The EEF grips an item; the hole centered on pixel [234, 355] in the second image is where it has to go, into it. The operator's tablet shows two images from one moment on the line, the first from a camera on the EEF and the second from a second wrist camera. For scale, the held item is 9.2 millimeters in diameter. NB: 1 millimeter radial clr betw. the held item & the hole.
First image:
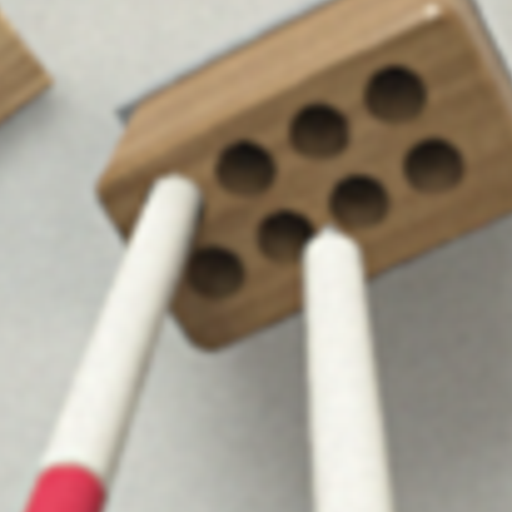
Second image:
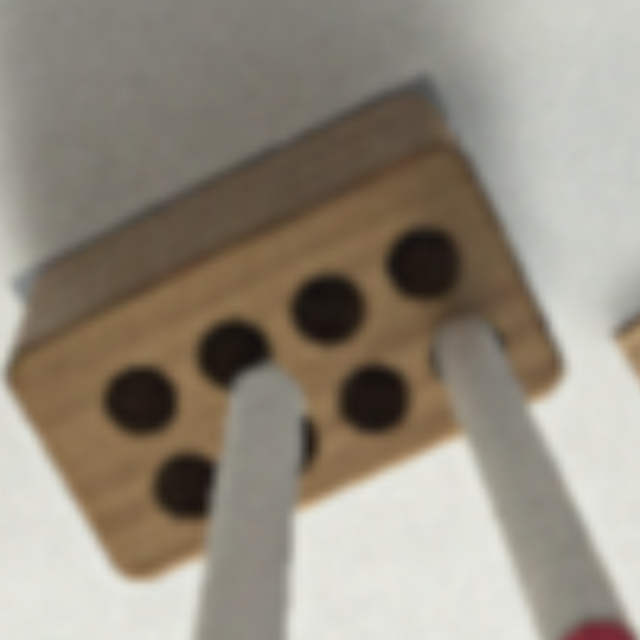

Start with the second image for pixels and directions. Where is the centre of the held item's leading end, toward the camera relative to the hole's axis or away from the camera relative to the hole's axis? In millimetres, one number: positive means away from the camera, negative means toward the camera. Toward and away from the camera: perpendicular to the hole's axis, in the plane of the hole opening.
-1
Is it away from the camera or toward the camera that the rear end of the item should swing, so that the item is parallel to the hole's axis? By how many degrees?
1° toward
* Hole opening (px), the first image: [359, 202]
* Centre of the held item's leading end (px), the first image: [329, 226]
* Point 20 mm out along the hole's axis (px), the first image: [356, 244]
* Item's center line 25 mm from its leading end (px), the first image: [334, 281]
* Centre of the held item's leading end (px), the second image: [271, 362]
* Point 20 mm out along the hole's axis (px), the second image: [236, 400]
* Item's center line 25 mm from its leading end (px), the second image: [264, 425]
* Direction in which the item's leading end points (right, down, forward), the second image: [0.09, -0.48, 0.87]
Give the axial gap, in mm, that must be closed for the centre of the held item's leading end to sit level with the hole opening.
Can't tell exactly from this far: probably 0 to 15 mm. A closer look would help.
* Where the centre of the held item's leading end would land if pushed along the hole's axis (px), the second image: [270, 345]
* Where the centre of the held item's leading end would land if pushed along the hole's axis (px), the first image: [331, 210]
